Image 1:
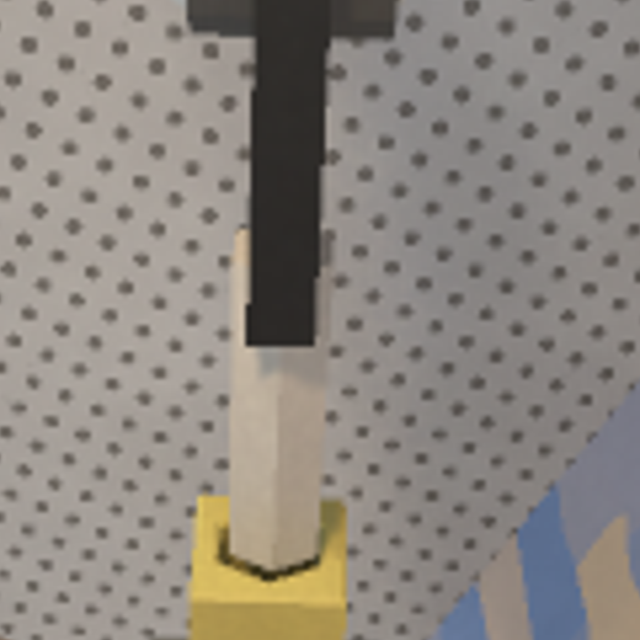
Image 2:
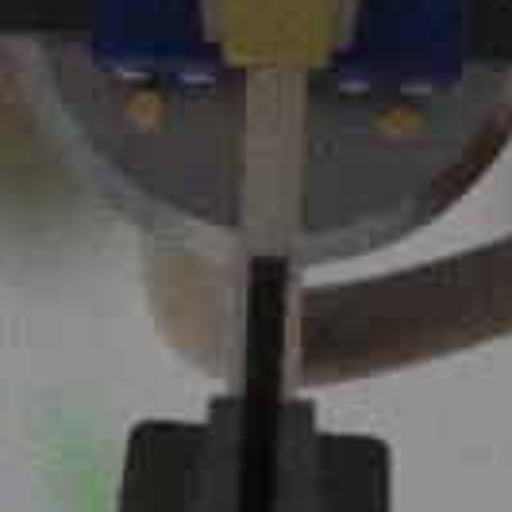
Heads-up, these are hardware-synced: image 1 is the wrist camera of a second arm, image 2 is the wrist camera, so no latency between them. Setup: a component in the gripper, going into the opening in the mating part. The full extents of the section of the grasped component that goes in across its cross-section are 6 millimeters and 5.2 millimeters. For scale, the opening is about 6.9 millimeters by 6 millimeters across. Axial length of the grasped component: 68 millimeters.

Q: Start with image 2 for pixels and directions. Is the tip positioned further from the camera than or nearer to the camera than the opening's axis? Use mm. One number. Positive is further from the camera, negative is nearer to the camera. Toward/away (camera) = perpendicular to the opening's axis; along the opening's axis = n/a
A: 0.2
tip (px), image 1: (273, 541)
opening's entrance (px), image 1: (270, 543)
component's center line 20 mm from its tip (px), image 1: (284, 234)
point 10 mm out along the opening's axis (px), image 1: (274, 401)
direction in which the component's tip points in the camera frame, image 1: [-0.03, 0.74, 0.68]
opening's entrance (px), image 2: (275, 65)
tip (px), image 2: (277, 69)
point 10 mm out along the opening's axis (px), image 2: (270, 179)
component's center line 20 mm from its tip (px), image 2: (267, 291)
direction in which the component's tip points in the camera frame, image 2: [0.05, -0.97, -0.25]
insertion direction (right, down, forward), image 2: [0.06, -0.97, -0.25]
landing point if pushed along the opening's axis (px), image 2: (277, 66)
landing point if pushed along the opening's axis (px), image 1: (273, 545)

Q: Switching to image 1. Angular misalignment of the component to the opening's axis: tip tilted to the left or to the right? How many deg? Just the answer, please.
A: 0 degrees

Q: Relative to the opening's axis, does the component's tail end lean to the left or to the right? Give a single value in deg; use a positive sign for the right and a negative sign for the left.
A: 0
